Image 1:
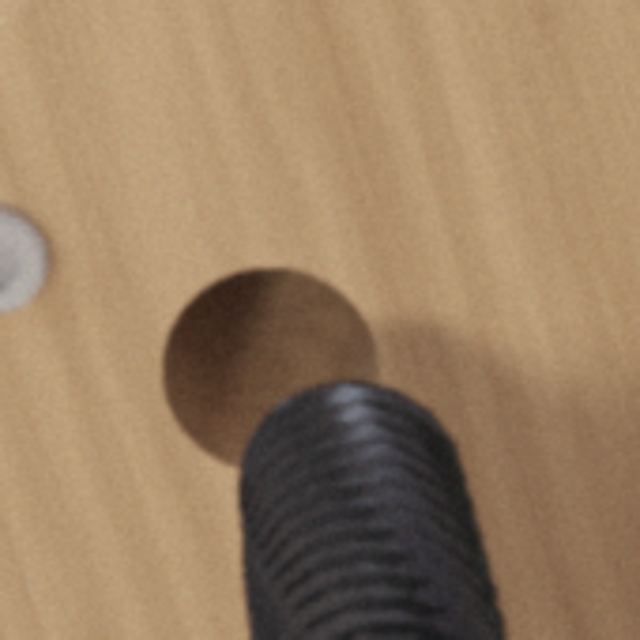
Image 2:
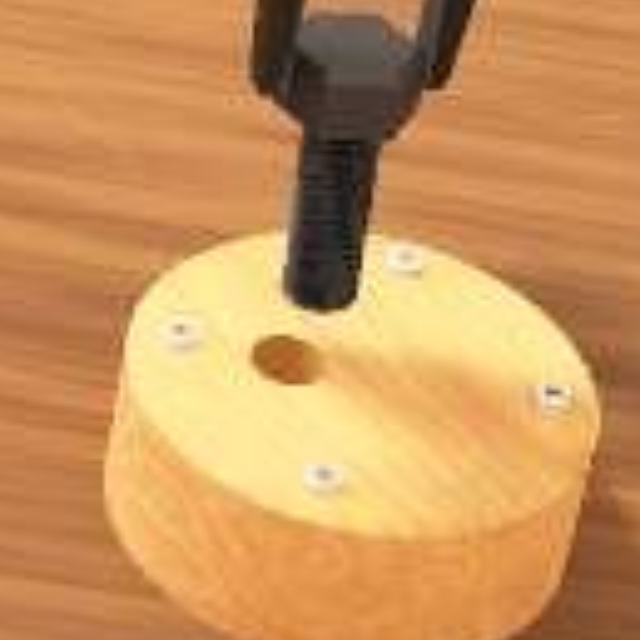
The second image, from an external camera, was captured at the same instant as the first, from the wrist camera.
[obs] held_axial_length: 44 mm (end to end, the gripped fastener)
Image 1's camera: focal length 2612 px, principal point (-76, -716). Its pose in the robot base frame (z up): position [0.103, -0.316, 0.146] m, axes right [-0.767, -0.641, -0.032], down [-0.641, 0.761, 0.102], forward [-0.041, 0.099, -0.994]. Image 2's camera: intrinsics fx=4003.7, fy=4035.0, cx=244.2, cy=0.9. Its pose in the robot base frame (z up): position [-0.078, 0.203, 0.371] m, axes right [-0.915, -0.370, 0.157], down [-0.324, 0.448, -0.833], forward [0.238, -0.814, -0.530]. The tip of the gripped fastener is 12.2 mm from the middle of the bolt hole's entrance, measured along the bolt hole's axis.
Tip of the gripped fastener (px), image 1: (350, 485)
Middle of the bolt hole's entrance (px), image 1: (270, 370)
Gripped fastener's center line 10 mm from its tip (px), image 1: (369, 596)
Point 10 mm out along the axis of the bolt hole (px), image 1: (289, 469)
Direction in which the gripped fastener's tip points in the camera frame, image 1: [0.07, -0.07, 1.00]
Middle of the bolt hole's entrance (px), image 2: (288, 360)
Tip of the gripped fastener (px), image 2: (318, 292)
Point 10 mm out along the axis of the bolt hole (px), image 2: (299, 307)
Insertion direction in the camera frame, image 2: [-0.16, 0.83, 0.53]
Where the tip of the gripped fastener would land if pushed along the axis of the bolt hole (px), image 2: (305, 356)
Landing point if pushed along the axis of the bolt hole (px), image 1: (321, 363)
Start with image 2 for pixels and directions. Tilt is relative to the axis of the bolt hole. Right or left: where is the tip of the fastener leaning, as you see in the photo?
right
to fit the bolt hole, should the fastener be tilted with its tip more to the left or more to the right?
left
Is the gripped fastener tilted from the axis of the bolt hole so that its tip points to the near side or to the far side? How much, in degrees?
Near side, 0.8°
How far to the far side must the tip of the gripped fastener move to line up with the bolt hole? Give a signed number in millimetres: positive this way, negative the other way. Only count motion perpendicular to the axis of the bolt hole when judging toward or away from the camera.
-1.7
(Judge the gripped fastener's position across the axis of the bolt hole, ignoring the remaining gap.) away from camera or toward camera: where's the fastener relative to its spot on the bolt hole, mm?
away from camera, 1.7 mm
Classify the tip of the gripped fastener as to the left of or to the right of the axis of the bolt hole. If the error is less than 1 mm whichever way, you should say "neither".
Right
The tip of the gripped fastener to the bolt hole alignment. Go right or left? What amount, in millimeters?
Left, 2.4 mm
